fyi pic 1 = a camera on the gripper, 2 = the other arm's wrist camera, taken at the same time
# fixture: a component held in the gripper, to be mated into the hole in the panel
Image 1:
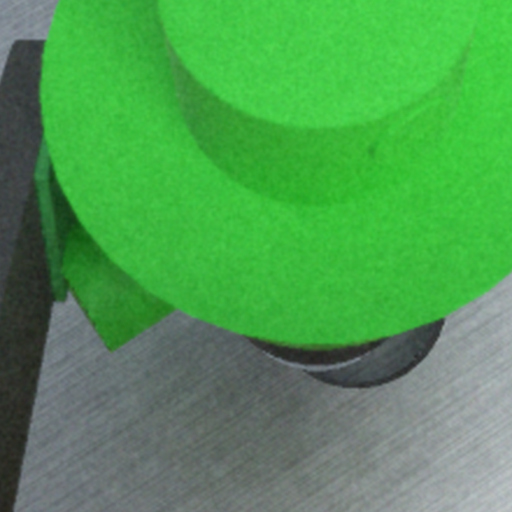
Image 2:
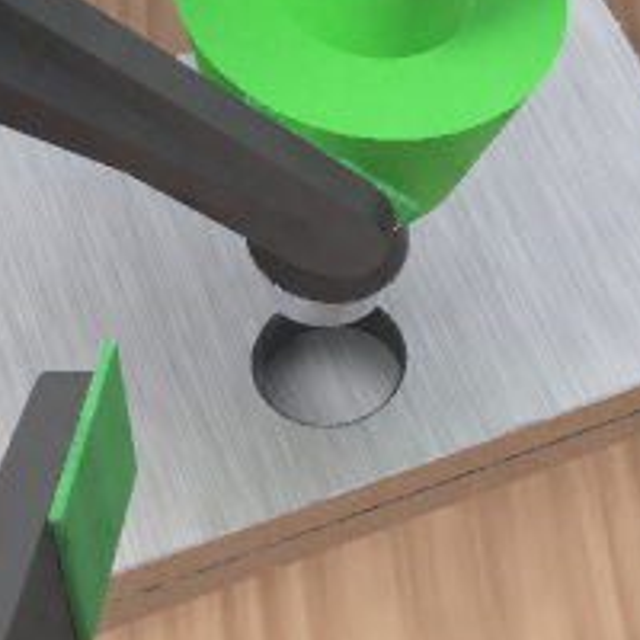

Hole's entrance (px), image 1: (356, 294)
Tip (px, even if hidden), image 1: (317, 289)
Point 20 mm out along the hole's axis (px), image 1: (368, 268)
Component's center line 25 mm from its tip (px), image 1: (317, 198)
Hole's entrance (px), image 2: (329, 358)
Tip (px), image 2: (321, 270)
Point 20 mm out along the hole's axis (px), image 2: (315, 269)
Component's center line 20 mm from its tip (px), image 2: (339, 169)
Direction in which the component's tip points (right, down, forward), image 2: [-0.18, 0.45, 0.87]
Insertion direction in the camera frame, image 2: [0.00, 0.47, 0.89]
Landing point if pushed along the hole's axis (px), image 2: (329, 327)
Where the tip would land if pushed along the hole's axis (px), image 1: (313, 303)
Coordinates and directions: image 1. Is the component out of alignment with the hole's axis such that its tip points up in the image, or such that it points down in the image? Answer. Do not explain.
Down
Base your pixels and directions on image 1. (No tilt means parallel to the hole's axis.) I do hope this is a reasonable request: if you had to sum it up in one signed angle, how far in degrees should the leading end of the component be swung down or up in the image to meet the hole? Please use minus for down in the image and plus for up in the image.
+10°
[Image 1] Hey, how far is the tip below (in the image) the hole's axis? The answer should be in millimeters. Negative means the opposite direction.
1.0
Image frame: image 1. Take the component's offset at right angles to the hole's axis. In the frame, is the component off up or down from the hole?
down
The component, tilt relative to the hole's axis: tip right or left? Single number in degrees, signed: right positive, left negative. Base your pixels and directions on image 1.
2
